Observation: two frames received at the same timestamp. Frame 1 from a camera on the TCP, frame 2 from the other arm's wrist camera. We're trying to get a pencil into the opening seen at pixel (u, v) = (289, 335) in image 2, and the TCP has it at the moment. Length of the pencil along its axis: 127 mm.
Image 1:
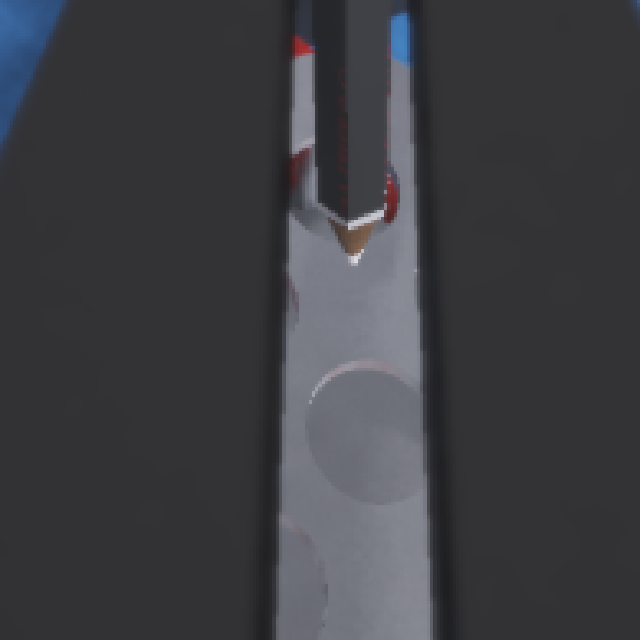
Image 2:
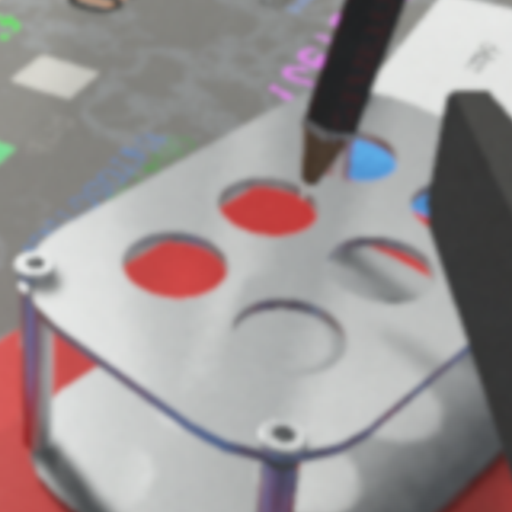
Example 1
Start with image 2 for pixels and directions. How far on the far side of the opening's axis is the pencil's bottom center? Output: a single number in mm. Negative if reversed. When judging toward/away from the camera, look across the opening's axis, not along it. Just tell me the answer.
17.3

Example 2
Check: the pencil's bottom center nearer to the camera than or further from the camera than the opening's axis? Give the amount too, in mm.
Further, 17.3 mm

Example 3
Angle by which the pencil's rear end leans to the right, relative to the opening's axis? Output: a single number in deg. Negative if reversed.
11

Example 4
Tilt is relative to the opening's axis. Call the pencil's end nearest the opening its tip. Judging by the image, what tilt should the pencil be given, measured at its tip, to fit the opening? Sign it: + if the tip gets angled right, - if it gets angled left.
11°

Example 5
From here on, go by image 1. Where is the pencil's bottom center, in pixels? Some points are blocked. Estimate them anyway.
(353, 261)

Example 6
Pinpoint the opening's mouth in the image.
(341, 186)

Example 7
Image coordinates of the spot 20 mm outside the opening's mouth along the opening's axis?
(370, 90)

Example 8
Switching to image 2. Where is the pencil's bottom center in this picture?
(303, 197)

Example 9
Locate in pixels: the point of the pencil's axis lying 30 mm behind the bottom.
(366, 22)

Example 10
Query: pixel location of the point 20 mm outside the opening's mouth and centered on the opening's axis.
(302, 219)

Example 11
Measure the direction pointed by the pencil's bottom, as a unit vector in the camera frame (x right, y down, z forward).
[-0.19, 0.82, 0.54]

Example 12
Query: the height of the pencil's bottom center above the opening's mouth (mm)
11.4 mm

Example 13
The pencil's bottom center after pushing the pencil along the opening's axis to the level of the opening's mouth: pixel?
(295, 259)

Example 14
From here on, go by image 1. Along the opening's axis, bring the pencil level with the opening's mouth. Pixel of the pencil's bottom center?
(335, 314)

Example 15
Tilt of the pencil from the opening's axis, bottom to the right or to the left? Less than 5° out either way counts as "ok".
Right

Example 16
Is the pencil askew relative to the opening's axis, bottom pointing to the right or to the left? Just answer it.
Right

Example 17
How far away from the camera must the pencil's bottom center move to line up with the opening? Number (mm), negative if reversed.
16.7

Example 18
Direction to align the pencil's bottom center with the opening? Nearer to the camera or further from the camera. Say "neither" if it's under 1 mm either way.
Further
